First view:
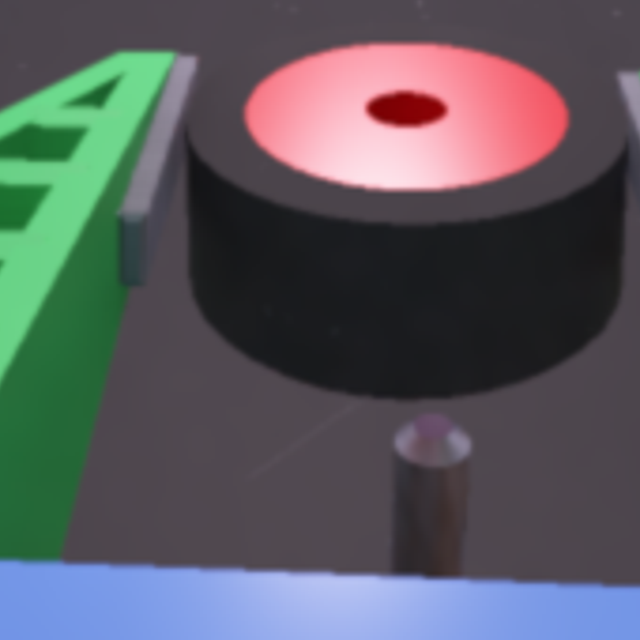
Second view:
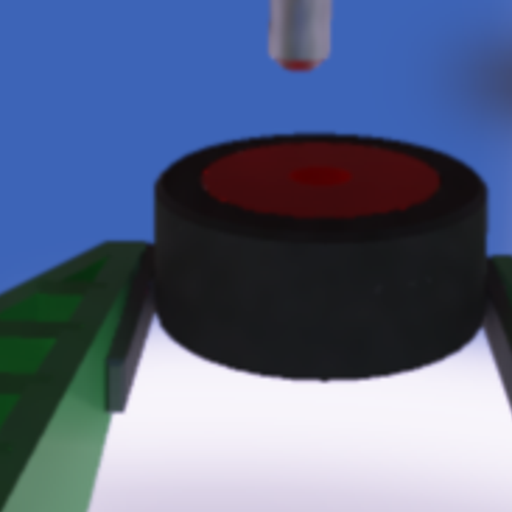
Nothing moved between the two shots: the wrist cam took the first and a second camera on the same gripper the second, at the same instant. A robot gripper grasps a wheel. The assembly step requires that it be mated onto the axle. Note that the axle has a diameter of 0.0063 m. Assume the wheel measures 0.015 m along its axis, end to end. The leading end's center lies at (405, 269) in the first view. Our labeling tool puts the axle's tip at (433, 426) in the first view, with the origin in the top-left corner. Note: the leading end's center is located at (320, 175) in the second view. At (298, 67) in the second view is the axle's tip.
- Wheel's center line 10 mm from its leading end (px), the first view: (405, 160)
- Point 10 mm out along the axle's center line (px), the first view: (438, 317)
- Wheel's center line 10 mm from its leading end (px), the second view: (319, 263)
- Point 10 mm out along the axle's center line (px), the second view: (294, 159)
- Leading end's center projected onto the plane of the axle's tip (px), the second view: (325, 62)
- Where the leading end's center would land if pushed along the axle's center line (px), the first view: (399, 405)
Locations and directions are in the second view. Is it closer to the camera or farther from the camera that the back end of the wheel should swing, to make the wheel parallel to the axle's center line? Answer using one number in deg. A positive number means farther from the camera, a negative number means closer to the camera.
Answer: 1
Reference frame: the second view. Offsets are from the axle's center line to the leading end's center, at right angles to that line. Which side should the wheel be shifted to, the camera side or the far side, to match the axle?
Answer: The camera side, 2.7 mm.
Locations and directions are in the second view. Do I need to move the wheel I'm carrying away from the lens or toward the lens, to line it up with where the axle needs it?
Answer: I need to move it toward the lens.
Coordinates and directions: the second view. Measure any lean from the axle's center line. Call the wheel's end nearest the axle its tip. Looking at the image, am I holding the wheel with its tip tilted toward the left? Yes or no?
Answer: Yes
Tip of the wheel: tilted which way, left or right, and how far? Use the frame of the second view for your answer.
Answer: 2° to the left
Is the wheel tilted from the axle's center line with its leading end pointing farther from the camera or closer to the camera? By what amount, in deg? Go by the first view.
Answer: 1° farther
